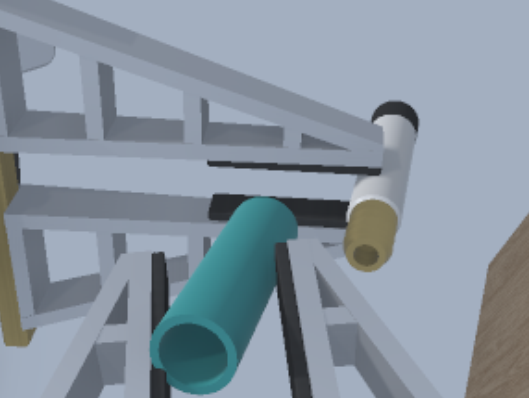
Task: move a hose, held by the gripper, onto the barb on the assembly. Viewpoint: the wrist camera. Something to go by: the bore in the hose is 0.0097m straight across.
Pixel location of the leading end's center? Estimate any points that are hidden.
(264, 228)
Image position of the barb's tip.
(365, 255)
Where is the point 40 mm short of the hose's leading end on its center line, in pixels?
(206, 332)
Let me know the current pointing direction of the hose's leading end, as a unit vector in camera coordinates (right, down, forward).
[0.23, -0.40, 0.89]
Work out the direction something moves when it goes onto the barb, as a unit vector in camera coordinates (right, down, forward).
[0.23, -0.55, 0.80]
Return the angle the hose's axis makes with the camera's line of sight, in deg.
24.6 degrees
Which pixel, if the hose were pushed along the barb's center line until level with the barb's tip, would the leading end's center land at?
(267, 220)
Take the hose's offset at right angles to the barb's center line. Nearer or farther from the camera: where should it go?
farther
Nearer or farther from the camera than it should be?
nearer
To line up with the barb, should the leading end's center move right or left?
Right
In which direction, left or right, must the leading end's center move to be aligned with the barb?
Right
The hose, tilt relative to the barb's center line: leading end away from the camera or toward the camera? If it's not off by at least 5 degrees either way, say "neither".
Away
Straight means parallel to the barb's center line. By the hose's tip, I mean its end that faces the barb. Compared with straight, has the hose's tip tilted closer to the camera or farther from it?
Farther from the camera.
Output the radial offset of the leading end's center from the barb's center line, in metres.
0.019 m
